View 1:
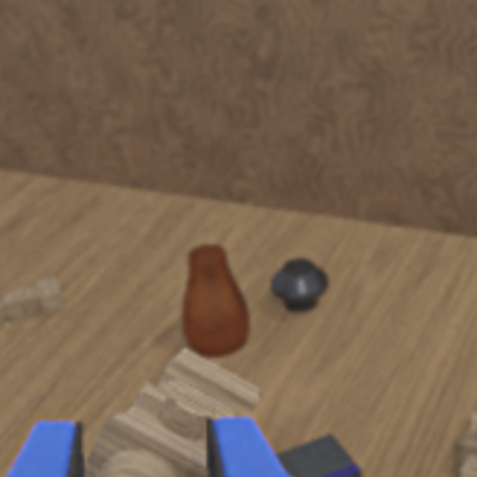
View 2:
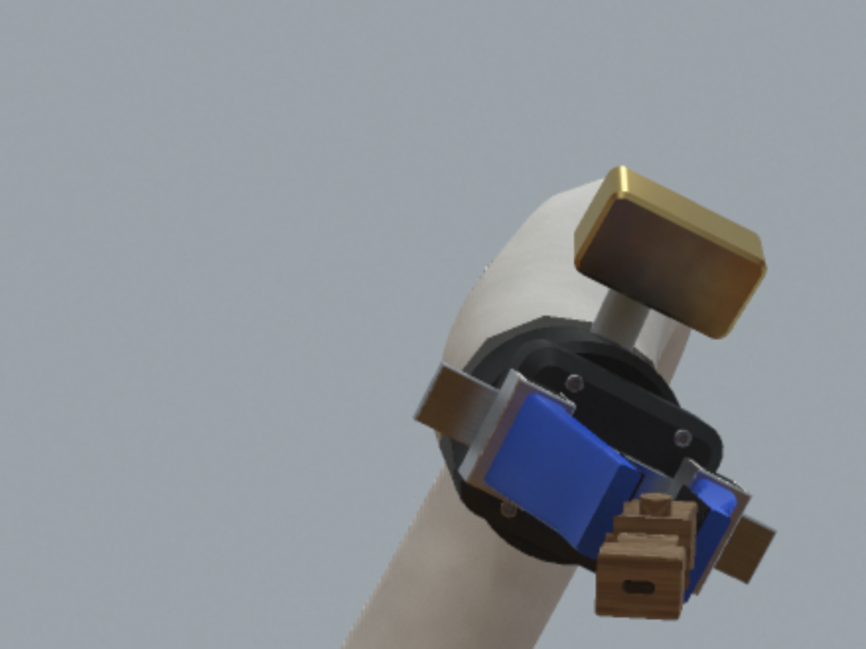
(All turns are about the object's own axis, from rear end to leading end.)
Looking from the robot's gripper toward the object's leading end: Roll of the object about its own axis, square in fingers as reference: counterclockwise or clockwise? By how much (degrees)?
clockwise, 27.2 degrees
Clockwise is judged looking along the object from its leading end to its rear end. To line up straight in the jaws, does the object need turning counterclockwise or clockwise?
clockwise
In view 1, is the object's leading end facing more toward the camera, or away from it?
away
